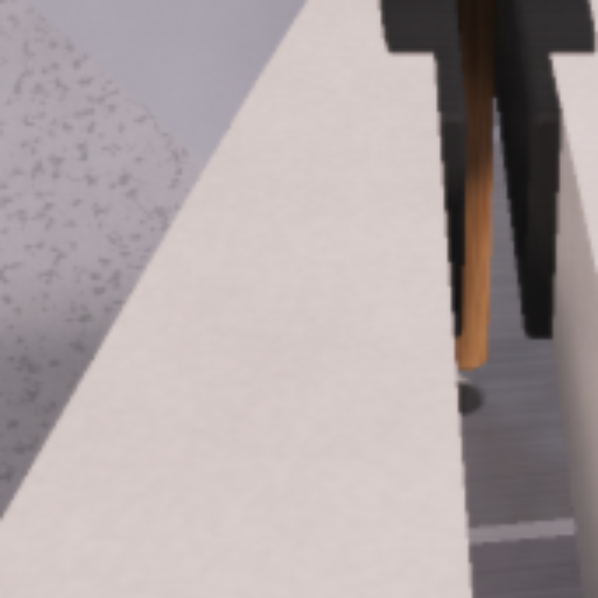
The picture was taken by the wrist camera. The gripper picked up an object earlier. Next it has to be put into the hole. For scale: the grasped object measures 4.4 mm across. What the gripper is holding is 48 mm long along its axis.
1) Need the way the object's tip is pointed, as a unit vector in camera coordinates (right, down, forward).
[0.00, 0.92, 0.40]

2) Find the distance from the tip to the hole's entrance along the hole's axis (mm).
4 mm

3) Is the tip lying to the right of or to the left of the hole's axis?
right

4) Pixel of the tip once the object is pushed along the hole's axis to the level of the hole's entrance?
(464, 393)

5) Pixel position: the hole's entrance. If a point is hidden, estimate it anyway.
(450, 395)

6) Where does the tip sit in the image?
(464, 361)

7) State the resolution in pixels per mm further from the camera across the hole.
6.2

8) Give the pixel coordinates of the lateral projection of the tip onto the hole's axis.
(451, 364)

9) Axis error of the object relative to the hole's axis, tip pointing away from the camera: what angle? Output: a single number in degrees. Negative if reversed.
0.0

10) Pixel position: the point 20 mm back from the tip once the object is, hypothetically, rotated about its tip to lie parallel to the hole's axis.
(468, 179)
